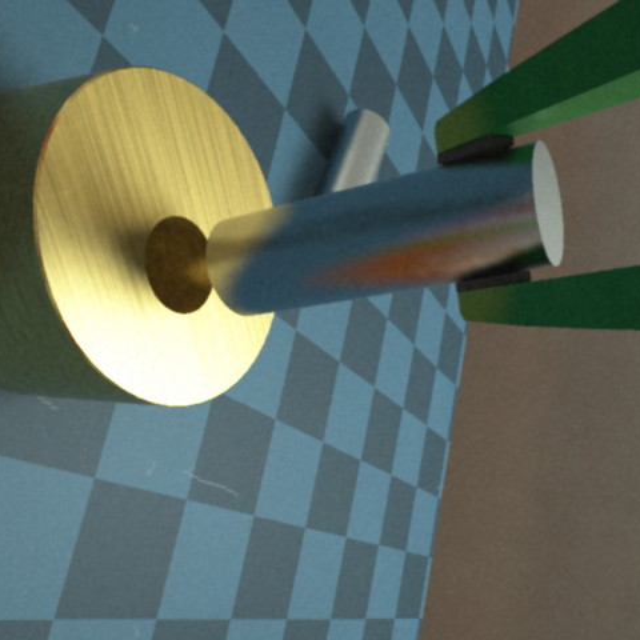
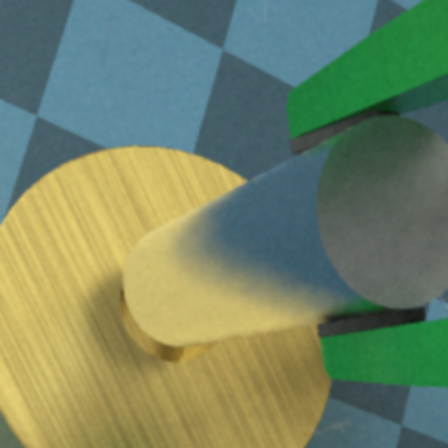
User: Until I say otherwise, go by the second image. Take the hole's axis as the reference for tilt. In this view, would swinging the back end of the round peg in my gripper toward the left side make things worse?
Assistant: No
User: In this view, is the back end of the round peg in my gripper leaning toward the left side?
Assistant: No
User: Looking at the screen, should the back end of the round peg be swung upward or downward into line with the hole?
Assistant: upward
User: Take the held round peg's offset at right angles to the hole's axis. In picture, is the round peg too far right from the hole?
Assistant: No
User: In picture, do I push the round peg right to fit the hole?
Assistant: Yes
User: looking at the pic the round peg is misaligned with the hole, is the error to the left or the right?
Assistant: to the left
